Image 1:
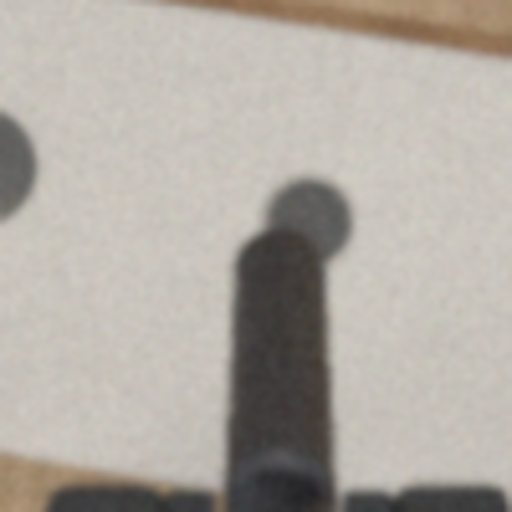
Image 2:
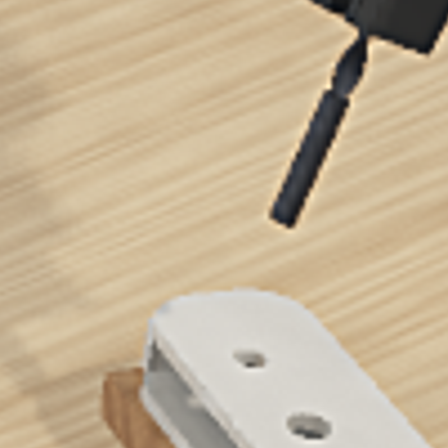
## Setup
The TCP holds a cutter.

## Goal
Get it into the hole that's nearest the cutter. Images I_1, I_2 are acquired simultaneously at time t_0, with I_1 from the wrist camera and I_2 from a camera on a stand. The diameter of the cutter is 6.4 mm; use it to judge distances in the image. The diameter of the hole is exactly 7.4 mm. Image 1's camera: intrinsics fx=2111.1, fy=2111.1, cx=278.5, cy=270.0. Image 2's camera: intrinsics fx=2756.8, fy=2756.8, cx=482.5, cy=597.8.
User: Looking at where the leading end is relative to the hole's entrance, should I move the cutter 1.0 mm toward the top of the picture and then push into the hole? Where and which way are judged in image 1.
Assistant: No. Tilt the cutter's back end 4° to the left and 21° toward the top of the picture, pivoting on its leading end. Then make that move, and slide it straight in.
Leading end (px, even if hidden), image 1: [280, 265]
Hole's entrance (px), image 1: [309, 223]
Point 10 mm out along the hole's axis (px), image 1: [302, 229]
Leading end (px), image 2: [281, 222]
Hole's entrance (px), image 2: [251, 357]
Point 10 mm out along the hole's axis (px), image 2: [258, 319]
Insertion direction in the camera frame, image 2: [-0.21, 0.79, 0.57]
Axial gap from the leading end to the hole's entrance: 34.9 mm
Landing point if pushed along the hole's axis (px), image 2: [254, 356]
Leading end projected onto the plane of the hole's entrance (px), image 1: [309, 235]
